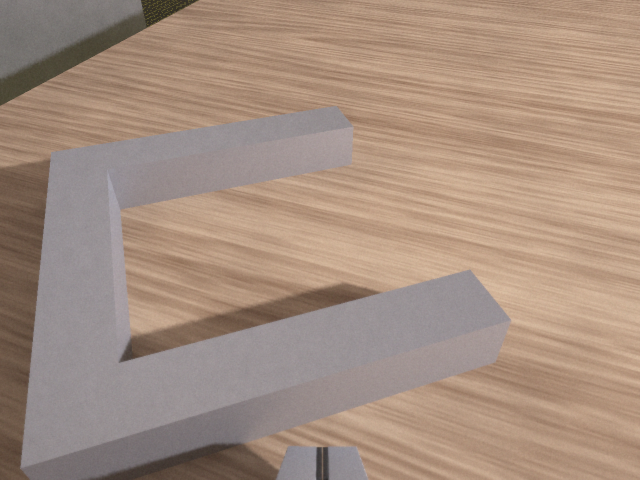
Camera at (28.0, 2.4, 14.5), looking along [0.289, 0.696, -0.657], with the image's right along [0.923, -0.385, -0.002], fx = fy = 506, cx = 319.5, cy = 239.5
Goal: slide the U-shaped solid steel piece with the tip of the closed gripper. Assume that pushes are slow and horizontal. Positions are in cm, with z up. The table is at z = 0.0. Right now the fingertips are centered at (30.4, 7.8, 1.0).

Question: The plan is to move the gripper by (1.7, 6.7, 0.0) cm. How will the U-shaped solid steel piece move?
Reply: It slides, and turns counterclockwise by about 10° (seen from above).

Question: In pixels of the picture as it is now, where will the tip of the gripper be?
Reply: (293, 290)

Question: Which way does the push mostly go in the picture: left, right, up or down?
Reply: up

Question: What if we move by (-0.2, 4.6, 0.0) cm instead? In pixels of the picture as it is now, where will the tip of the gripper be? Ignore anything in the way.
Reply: (261, 350)

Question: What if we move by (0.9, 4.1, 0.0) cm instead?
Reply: (298, 349)

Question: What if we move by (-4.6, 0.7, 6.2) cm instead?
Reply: (49, 382)

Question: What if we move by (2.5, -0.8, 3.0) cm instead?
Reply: (437, 410)
